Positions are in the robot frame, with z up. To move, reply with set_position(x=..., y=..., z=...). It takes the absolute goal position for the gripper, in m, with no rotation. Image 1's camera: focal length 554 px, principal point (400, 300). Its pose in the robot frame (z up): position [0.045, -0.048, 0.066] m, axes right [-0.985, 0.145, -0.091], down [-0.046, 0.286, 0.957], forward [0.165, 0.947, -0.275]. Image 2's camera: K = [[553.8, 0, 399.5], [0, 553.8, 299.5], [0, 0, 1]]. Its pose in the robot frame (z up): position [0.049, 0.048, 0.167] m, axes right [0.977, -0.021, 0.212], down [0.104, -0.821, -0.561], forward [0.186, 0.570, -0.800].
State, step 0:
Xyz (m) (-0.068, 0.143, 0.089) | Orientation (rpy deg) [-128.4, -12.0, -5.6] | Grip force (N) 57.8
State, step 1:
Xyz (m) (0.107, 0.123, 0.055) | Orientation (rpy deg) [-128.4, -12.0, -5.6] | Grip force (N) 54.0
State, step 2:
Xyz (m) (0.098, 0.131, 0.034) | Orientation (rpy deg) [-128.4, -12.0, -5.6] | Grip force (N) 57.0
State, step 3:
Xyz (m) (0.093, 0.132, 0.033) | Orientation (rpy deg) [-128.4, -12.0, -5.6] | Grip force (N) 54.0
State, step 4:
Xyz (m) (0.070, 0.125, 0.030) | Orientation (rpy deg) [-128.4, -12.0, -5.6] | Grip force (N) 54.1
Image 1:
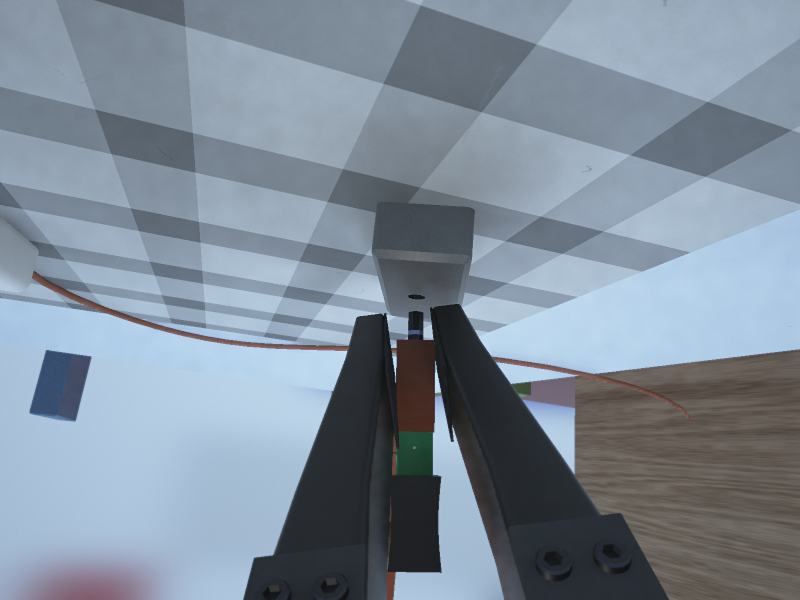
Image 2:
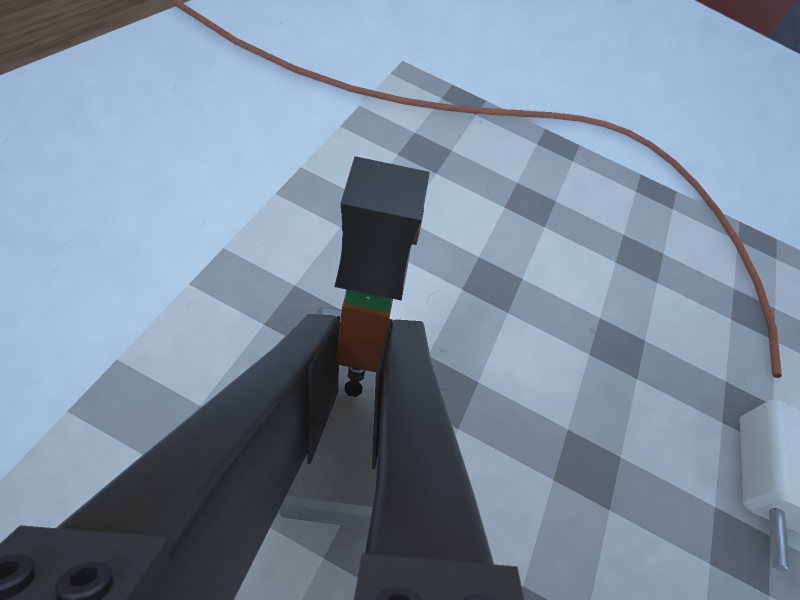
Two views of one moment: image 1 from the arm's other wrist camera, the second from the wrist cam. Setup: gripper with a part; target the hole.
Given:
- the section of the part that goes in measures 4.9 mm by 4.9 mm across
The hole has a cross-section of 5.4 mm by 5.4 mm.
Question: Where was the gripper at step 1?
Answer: (0.107, 0.123, 0.055)
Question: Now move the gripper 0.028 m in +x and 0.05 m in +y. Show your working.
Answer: Now at (0.070, 0.125, 0.030)
Move by (0.028, 0.050, 0.000)
x: 0.070 + 0.028 = 0.098
y: 0.125 + 0.050 = 0.175
z: 0.030 + 0.000 = 0.030
Answer: set_position(x=0.098, y=0.175, z=0.030)
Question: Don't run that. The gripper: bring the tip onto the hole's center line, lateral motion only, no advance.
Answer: set_position(x=0.070, y=0.123, z=0.030)
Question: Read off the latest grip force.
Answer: 54.1 N
